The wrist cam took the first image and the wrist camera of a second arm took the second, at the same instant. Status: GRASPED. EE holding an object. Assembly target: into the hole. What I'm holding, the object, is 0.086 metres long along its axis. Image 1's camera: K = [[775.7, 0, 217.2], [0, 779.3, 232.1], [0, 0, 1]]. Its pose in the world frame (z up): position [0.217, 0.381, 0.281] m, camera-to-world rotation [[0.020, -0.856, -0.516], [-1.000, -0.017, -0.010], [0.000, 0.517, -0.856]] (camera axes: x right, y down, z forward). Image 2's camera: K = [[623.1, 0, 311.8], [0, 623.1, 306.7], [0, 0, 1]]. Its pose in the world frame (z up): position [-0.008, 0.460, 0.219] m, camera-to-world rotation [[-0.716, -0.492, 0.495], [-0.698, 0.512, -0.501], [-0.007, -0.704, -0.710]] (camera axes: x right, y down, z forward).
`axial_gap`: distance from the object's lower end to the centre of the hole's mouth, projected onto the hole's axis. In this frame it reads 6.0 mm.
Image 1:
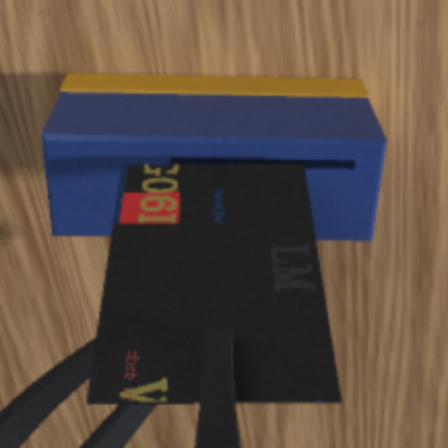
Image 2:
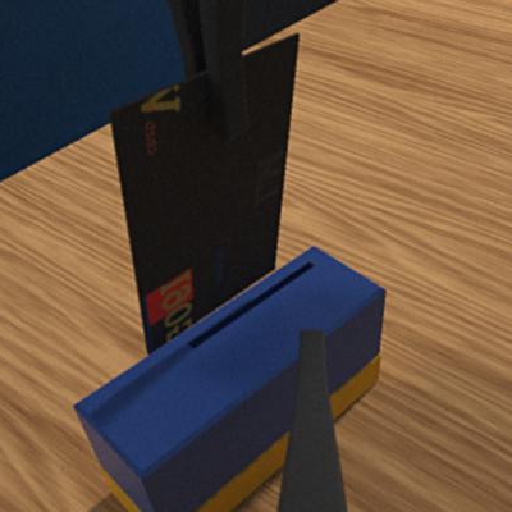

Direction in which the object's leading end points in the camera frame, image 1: [-0.01, -0.65, 0.76]
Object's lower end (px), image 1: (212, 165)
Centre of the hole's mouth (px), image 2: (255, 301)
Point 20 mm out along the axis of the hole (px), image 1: (266, 195)
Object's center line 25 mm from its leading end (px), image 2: (215, 256)
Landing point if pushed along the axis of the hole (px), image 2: (217, 321)
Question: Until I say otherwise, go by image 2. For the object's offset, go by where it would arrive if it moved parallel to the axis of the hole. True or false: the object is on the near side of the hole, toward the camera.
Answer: True
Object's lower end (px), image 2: (215, 309)
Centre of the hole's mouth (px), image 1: (262, 163)
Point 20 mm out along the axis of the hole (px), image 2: (251, 257)
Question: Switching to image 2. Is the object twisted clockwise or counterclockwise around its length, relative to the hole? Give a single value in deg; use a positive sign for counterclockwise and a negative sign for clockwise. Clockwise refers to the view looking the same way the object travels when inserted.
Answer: 1
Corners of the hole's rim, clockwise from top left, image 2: (188, 343), (309, 261), (315, 264), (193, 348)
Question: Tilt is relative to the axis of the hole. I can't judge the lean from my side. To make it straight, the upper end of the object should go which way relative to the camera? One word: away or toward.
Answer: away
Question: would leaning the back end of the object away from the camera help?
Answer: yes
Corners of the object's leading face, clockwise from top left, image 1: (126, 164), (299, 163), (299, 166), (126, 166)
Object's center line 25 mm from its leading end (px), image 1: (213, 219)
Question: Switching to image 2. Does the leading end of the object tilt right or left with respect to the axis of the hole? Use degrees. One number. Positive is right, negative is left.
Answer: -6
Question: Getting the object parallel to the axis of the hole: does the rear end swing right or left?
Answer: Left
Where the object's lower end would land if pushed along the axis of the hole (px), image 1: (212, 156)
